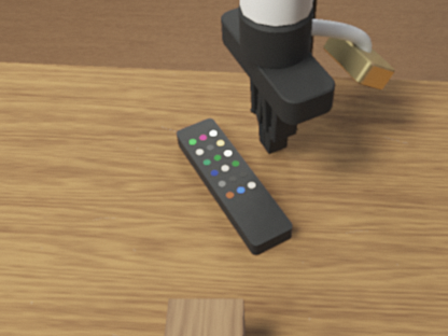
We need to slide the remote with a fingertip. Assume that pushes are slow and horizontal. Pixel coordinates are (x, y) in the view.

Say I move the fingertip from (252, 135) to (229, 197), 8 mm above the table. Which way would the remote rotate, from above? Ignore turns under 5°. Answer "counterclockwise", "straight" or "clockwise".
straight
